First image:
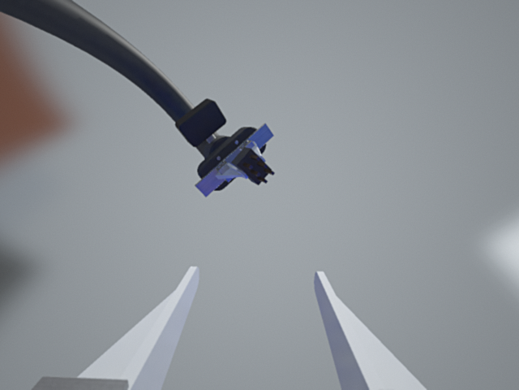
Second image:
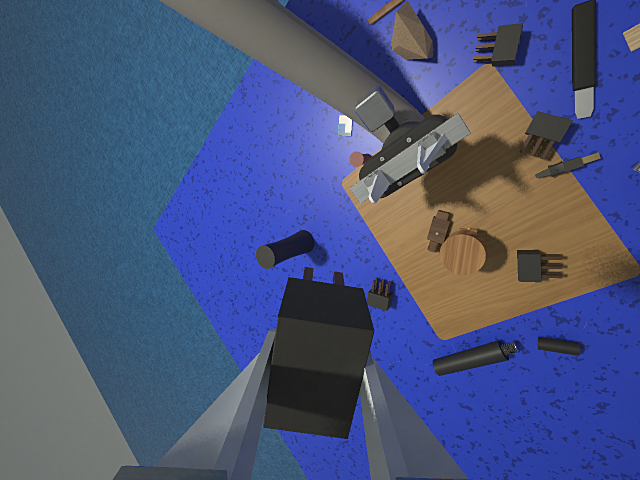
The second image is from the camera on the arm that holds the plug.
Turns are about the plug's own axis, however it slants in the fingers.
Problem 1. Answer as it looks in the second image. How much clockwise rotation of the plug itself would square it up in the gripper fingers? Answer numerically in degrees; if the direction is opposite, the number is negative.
-7
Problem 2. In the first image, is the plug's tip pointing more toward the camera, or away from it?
toward
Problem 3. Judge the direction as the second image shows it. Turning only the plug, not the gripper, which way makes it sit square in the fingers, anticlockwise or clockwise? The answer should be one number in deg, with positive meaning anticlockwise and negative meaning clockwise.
7
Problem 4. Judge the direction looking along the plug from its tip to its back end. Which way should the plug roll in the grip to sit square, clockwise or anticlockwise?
clockwise
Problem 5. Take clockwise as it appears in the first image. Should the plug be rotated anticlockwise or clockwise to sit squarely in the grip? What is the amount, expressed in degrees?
7 degrees clockwise
